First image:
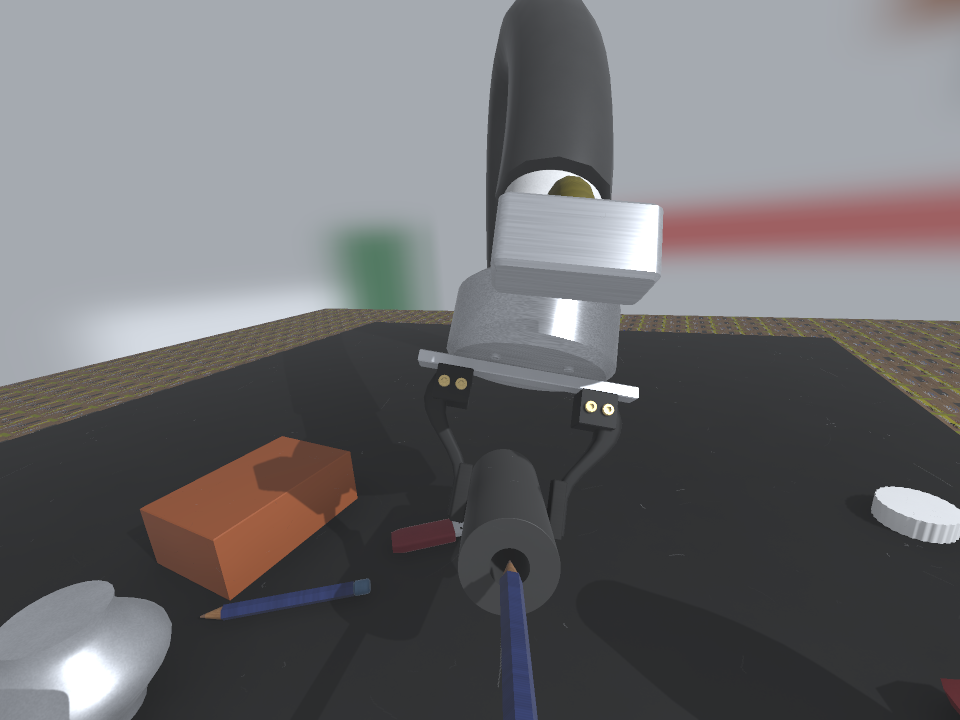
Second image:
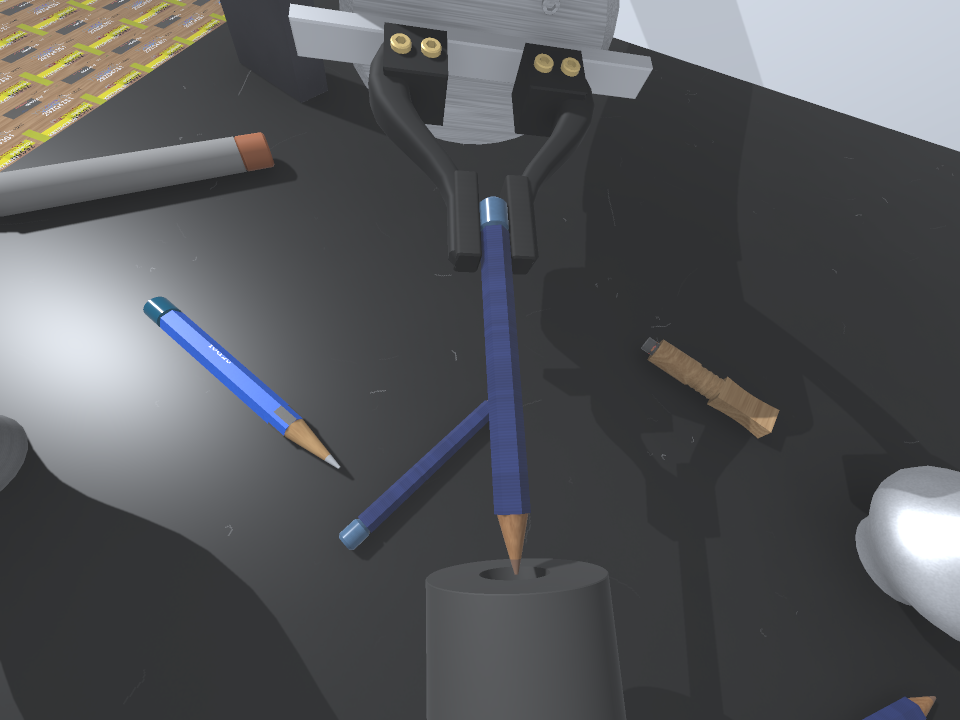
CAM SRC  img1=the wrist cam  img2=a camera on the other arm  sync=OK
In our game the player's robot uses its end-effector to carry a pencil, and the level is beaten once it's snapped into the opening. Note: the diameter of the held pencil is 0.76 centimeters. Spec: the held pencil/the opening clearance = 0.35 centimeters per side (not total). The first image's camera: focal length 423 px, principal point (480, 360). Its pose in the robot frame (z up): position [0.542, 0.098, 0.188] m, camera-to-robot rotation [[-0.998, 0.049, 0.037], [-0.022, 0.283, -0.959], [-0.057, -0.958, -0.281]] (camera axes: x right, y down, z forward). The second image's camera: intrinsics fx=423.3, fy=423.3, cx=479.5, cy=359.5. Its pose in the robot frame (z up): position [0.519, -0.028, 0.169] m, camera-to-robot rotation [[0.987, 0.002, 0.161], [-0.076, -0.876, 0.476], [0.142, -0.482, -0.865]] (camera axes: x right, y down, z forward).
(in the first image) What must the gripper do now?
It's lined up and straight, so push it straight in.
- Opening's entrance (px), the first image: (509, 567)
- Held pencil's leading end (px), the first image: (509, 561)
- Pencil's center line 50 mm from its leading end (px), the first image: (517, 679)
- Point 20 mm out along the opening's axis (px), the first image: (511, 604)
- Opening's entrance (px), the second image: (514, 572)
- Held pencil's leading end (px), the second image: (516, 574)
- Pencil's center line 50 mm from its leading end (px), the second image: (501, 339)
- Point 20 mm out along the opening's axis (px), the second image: (508, 472)
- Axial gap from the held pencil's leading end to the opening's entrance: 0 mm
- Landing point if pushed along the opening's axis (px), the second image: (516, 575)
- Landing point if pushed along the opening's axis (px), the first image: (509, 561)

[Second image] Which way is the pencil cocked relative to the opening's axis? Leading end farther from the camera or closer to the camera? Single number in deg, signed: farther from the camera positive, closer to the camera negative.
0.0

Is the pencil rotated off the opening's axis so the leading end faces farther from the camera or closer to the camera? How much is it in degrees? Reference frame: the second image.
0.0 degrees
